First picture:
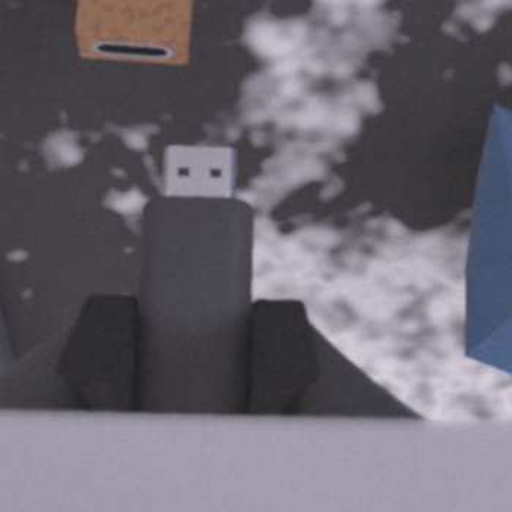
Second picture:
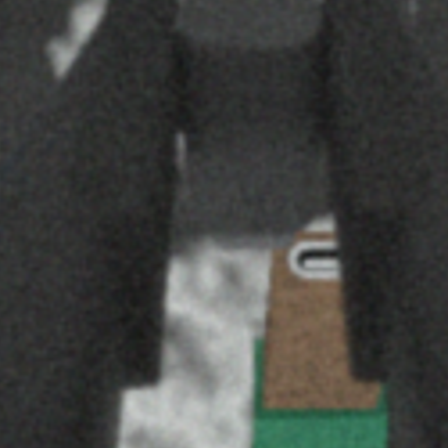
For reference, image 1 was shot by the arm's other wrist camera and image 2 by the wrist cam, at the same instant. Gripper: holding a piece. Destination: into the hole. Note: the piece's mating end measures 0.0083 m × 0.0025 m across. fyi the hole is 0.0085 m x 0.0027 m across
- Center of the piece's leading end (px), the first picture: (200, 148)
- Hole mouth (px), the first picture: (132, 50)
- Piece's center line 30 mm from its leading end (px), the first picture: (191, 408)
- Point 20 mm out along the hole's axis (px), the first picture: (117, 205)
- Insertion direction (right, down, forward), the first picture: [0.05, -0.94, 0.33]
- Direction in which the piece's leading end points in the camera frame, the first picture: [0.01, -0.95, 0.32]
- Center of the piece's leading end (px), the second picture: (253, 239)
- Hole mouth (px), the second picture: (335, 259)
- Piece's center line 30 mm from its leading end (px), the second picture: (250, 46)
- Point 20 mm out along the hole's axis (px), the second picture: (350, 154)
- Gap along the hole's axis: 1.43 cm
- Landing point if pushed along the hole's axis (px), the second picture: (248, 311)
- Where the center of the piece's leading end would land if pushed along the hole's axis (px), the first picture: (209, 35)

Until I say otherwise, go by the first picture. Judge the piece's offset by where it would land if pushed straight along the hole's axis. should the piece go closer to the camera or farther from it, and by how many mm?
farther from the camera, 6.5 mm

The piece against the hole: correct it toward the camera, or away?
away

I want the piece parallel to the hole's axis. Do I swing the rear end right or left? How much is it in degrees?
Left, 2°

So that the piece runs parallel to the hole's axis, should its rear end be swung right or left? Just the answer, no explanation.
Left

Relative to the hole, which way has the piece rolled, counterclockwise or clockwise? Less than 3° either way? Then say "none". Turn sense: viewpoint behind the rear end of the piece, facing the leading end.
none

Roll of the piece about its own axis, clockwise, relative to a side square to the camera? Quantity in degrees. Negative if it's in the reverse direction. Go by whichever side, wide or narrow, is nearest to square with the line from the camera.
-1

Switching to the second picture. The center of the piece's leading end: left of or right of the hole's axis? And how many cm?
Left, 0.86 cm

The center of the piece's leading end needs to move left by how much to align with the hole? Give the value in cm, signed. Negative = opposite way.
-0.86
